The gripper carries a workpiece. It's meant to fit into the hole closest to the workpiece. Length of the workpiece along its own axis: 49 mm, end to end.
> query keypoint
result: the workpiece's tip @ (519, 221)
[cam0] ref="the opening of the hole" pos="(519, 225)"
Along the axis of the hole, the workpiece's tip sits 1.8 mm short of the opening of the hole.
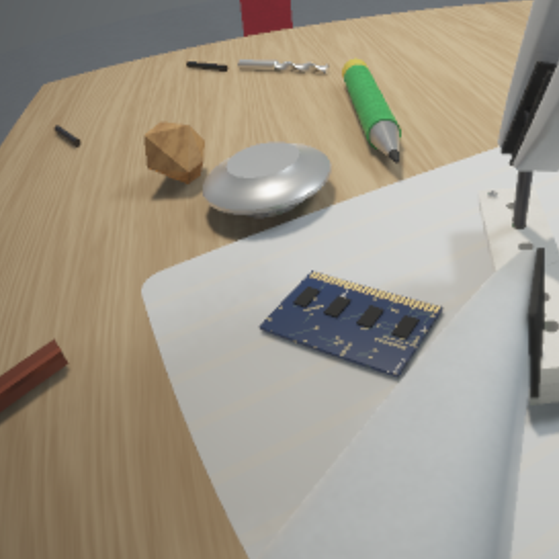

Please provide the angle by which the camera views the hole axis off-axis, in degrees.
57
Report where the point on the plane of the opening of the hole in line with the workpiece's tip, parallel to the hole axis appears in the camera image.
(519, 225)
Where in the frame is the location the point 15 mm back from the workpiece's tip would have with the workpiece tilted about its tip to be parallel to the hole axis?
(520, 186)
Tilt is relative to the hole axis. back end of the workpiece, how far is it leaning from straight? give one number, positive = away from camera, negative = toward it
-8°
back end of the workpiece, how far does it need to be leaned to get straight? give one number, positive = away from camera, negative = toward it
+8°
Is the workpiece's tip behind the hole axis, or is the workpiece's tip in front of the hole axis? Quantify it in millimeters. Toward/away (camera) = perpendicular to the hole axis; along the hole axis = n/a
0.0 mm
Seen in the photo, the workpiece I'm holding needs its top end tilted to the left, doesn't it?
Yes
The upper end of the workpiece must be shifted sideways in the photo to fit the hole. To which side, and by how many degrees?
Left, 4°
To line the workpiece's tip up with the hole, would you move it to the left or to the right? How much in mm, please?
0.0 mm
